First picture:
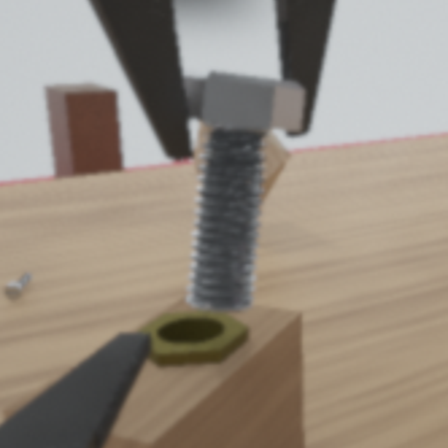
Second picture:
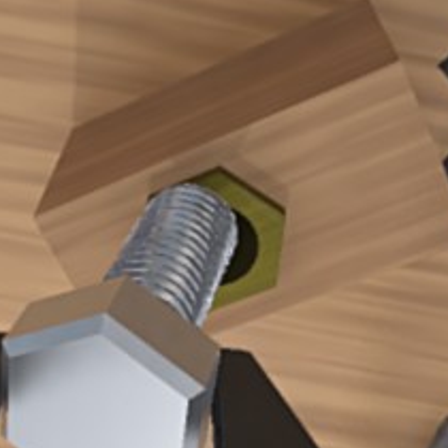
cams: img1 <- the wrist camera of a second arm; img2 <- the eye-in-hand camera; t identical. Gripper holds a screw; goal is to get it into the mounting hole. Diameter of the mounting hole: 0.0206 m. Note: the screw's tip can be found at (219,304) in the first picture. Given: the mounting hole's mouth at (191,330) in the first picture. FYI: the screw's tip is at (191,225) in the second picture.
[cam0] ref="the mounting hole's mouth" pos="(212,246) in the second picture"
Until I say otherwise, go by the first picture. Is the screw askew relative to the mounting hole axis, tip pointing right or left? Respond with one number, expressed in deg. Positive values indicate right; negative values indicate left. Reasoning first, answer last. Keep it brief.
Tip at (219,304)
50 mm back along its center line: (235,134)
If it were straight, that would be at (210,134)
The difference has a component of 25.5 px right
At about 3.64 px/mm, that's 25.5 / 3.64 = 7.0 mm
Its back end leans asin(7.0 / 50) = 8° that way, so its tip points left
Final answer: -8
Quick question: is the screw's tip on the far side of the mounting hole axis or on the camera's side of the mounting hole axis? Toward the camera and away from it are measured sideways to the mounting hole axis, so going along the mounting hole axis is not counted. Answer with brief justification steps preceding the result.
The first picture: tip at (219,304), mounting hole at (191,330)
The second picture: tip at (191,225), mounting hole at (212,246)
Let g be the gap along the axis, d the offset away from the first picture's camera, and s the offset to the right in the first picture
s ≈ 8.9 mm
In the first picture it looks 6.7 mm out along the axis: 0.92 g + 0.4 d - 0.01 s = 6.7
In the second picture it looks -4.0 mm out along the axis: 0.46 g + 0.77 d - 0.44 s = -4.0
Solving: g = 10.0 mm, d = -6.1 mm
Final answer: camera's side
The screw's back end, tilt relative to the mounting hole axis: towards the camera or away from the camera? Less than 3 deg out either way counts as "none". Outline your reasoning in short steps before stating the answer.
If it were straight, the screw would be seen about 68° from end-on
It's seen about 75° from end-on
Its back end leans 75 - 68 = 7° away from the camera, so its tip points towards the camera
Final answer: away
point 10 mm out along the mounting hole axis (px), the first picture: (189,299)
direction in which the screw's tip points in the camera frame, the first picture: [-0.12, 0.98, 0.18]
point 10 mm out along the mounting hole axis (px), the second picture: (210,267)
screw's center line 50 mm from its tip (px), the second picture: (124,360)
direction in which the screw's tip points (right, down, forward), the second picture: [0.27, -0.43, 0.86]
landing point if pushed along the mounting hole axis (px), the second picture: (193,204)
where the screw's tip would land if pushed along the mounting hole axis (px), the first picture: (221,336)
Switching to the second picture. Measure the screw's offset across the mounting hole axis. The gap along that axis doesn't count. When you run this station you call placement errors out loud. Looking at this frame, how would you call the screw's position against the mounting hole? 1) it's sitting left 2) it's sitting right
1
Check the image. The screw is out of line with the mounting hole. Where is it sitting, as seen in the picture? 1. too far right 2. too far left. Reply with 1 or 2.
2
